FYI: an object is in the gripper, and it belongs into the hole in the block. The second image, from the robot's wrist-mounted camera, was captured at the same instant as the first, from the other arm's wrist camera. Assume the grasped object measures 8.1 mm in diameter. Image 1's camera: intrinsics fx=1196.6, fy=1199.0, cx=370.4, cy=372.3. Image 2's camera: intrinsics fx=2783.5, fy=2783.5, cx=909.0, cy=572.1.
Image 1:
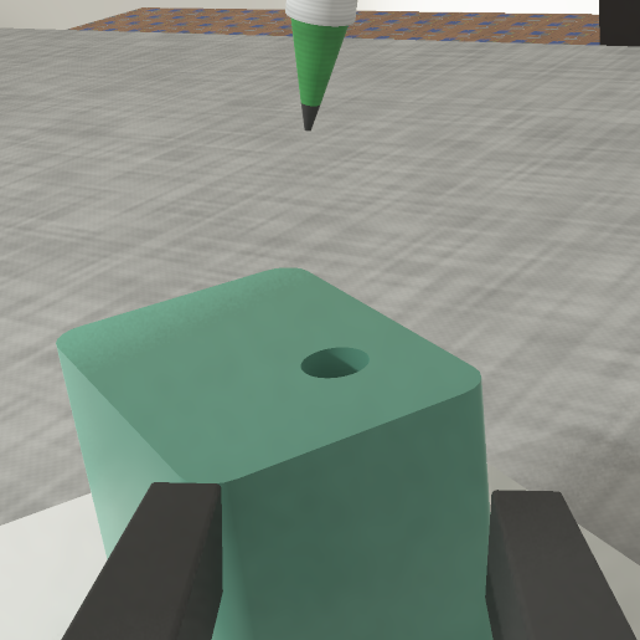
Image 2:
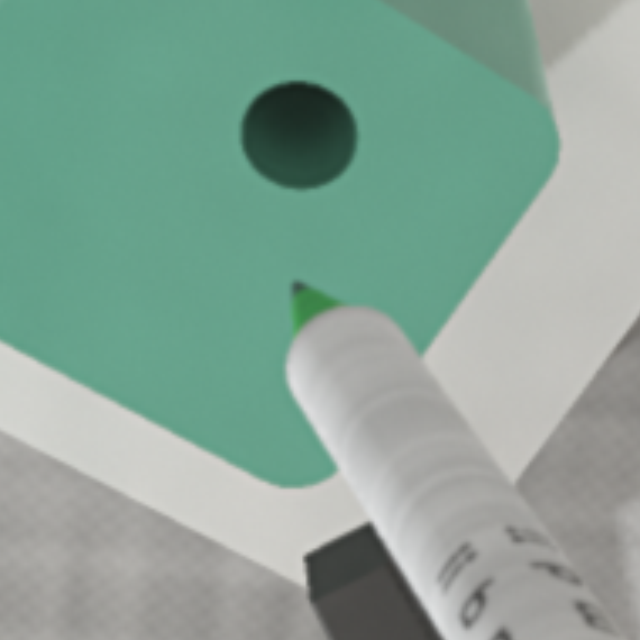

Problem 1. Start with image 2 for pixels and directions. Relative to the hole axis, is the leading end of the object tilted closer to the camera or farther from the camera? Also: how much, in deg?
2 deg farther
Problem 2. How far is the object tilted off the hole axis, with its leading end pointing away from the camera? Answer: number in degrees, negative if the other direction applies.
2
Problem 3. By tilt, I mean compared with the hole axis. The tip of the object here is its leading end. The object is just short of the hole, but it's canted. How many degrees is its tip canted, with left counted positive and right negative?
+14°
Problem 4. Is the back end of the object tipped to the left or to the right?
right
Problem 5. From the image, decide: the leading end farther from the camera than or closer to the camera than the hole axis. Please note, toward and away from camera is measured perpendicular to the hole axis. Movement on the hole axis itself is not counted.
Closer
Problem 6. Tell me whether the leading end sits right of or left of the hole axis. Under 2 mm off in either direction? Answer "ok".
ok
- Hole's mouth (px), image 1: x=335, y=362
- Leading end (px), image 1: x=307, y=130
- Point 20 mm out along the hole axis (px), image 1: x=317, y=218
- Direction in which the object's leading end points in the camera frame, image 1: [-0.13, 0.85, 0.51]
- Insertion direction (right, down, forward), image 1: [0.10, 0.89, 0.44]
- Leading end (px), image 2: x=296, y=286
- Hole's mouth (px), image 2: x=299, y=135
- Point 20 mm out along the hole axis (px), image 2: x=300, y=234
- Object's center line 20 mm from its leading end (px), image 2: x=373, y=400
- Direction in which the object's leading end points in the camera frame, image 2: [-0.42, -0.45, 0.79]
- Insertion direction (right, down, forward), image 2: [-0.19, -0.49, 0.85]
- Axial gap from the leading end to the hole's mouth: 31.0 mm
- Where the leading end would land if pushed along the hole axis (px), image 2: x=295, y=127
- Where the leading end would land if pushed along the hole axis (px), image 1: x=336, y=359
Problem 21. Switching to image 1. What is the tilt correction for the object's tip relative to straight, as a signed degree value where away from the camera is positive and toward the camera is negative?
-6°
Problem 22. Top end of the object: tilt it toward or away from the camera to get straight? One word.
away
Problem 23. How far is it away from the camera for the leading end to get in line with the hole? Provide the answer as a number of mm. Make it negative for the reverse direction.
-0.8
